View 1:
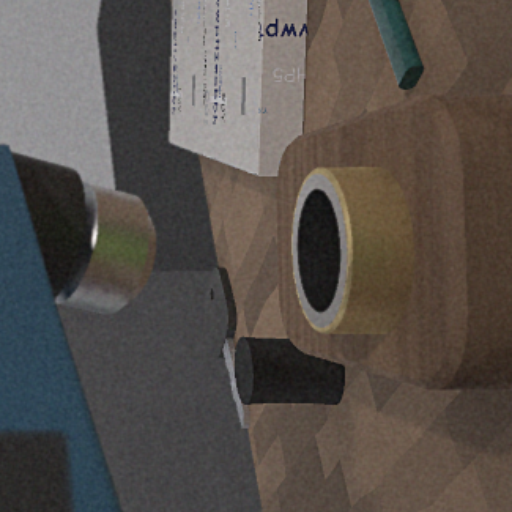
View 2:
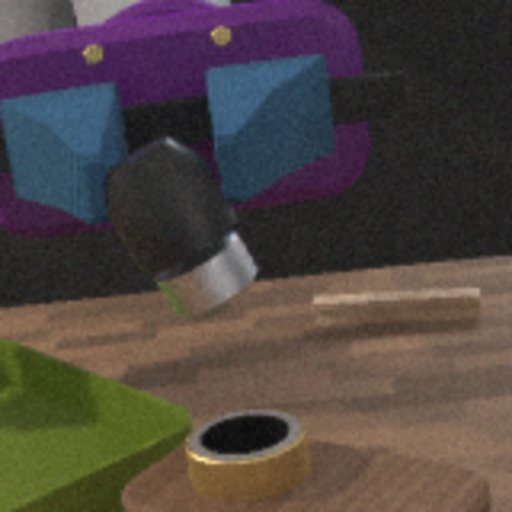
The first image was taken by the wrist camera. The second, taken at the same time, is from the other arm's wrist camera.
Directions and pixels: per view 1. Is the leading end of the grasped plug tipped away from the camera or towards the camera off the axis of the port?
away
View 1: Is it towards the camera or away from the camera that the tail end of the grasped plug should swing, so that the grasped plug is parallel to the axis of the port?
away
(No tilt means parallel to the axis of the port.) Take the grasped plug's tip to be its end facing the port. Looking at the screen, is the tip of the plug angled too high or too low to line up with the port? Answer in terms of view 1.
Too low
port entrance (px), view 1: (317, 250)
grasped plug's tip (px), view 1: (134, 258)
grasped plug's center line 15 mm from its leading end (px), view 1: (46, 236)
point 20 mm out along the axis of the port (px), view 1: (189, 250)
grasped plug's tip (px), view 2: (223, 302)
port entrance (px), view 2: (244, 434)
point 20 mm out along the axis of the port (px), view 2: (231, 345)
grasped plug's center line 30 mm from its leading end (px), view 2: (149, 175)
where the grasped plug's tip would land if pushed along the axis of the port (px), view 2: (242, 430)
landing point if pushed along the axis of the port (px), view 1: (321, 257)
